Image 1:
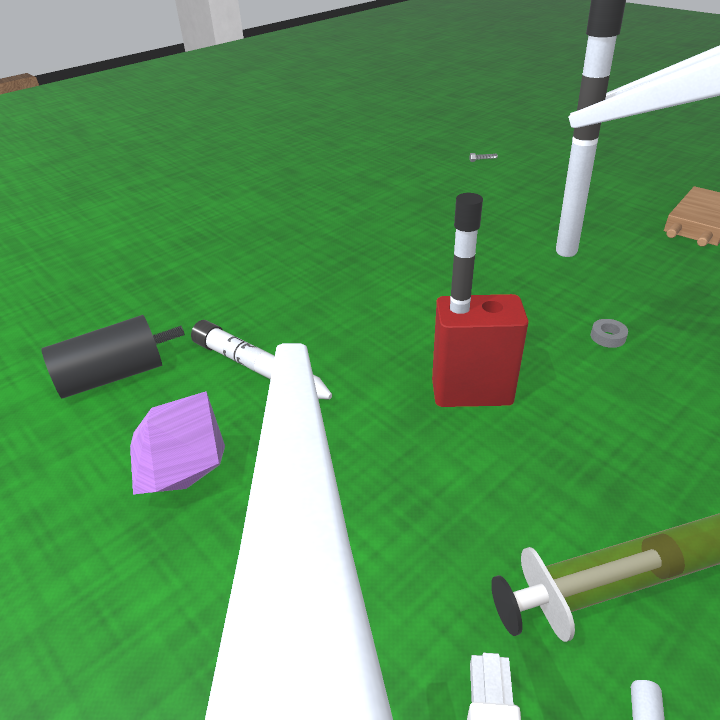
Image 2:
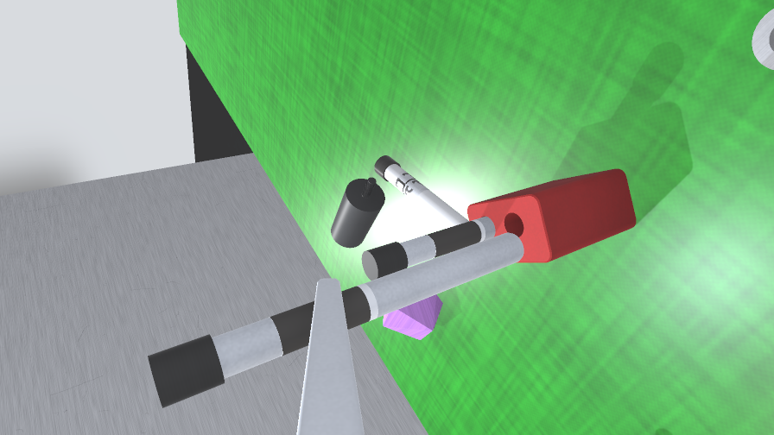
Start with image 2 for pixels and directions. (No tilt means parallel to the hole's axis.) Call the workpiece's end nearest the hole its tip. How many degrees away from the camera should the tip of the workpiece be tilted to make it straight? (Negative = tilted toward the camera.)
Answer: 3°

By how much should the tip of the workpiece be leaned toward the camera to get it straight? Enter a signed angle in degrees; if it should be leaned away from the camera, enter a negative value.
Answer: -3°

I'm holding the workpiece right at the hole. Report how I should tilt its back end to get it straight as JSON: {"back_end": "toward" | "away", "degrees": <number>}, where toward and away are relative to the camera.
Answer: {"back_end": "toward", "degrees": 3}

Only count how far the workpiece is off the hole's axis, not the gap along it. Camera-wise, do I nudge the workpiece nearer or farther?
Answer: farther

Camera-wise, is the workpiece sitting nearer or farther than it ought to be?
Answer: nearer

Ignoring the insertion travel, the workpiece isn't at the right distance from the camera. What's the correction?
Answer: Move it farther from the camera.
